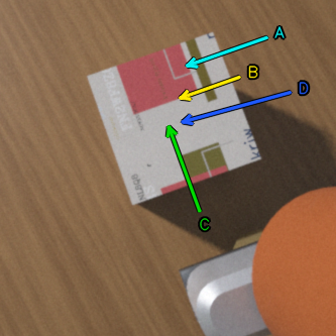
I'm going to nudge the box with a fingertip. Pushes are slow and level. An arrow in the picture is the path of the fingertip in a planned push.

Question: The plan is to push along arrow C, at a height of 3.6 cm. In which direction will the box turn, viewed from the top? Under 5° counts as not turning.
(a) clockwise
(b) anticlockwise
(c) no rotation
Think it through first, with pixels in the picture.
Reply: The push goes from (199, 210) to (168, 127).
In the picture, it goes mostly up.
The center of mass is at (169, 128).
The push's line passes through the center of mass.
Pushing up, through the center of mass, slides it with almost no turn.
Answer: c
